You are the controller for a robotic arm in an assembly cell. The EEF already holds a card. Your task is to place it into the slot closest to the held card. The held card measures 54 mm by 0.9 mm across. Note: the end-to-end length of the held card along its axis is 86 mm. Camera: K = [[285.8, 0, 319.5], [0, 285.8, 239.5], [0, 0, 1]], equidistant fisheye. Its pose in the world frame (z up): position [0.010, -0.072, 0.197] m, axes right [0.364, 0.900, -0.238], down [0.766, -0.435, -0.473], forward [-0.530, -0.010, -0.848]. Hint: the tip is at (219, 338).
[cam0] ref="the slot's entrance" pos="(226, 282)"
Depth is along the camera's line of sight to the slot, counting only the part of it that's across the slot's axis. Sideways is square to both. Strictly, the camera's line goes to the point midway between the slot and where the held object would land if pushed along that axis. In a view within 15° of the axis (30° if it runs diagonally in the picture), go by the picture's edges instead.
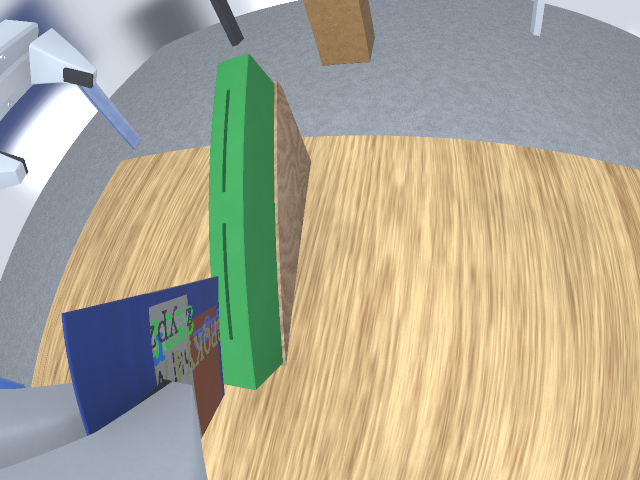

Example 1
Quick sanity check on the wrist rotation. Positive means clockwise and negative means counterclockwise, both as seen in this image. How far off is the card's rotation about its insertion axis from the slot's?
2°
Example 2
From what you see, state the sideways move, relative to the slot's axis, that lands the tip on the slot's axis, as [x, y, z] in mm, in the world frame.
[-19.1, 6.5, 10.5]
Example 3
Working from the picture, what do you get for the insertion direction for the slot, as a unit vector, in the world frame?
[-0.42, 0.21, -0.88]
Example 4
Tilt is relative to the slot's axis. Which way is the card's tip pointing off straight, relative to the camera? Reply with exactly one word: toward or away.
away
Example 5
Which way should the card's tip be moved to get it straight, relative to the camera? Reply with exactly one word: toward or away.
toward
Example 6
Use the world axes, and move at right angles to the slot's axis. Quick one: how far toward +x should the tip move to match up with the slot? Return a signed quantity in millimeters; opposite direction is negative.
-19
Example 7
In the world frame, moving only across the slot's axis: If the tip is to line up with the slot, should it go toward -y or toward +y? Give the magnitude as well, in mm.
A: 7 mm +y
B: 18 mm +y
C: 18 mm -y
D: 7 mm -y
A
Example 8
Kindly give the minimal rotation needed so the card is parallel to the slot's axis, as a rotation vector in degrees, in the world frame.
[16, -6, -9]
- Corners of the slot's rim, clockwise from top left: (222, 224), (225, 224), (232, 338), (229, 338)
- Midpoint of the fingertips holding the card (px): (164, 395)
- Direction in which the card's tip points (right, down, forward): [-0.07, 0.05, 1.00]
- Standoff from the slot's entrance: 13 mm
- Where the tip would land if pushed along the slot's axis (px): (235, 330)
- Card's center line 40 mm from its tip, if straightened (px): (153, 371)
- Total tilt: 19°
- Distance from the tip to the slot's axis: 23 mm
